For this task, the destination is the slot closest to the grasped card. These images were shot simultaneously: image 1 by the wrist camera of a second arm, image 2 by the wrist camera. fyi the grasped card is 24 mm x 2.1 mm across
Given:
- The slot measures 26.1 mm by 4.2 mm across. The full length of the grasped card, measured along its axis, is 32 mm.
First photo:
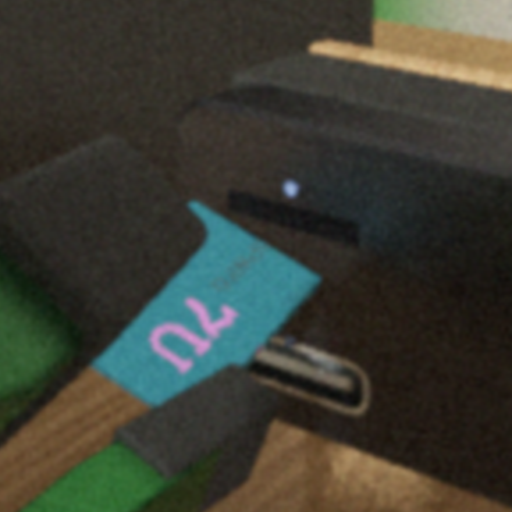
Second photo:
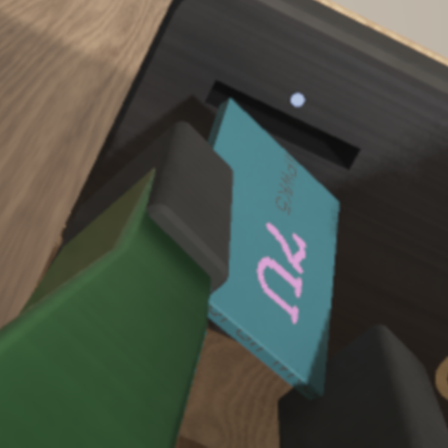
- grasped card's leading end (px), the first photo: [256, 242]
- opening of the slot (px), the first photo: [291, 217]
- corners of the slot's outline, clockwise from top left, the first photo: [228, 188], [359, 223], [359, 248], [228, 211]
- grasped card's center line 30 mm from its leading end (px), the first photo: [127, 372]
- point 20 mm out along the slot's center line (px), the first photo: [208, 254]
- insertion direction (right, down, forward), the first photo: [0.51, -0.29, 0.81]
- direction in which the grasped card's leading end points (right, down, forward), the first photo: [0.50, -0.60, 0.62]
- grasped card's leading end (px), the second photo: [281, 154]
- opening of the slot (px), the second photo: [283, 125]
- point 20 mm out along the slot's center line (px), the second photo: [291, 175]
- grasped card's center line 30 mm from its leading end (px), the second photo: [247, 324]
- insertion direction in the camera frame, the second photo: [0.01, -0.22, 0.98]
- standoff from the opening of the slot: 8.8 mm
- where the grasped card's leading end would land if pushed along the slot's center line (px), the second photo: [278, 133]
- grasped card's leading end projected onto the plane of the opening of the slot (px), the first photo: [291, 226]

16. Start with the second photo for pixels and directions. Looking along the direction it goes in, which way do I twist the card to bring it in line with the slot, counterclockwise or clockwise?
Twist it 21° counterclockwise.

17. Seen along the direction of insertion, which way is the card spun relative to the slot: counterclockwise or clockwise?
It's spun clockwise.

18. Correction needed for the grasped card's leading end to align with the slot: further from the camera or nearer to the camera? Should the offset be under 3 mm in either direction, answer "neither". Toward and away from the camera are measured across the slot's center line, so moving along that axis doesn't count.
neither

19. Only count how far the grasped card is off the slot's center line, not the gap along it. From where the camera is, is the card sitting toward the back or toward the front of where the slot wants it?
back

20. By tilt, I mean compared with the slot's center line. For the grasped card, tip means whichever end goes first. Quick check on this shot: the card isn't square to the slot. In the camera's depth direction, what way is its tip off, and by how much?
Toward the camera, 17°

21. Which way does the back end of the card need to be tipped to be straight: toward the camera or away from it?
The back end needs to be tipped toward the camera.

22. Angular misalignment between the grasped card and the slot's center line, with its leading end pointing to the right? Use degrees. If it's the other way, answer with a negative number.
12

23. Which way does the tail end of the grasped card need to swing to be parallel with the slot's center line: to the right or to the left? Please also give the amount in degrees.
right, 12 degrees

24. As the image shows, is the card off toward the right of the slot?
No

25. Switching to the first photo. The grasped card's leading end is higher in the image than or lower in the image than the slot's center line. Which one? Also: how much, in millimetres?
lower, 1.3 mm
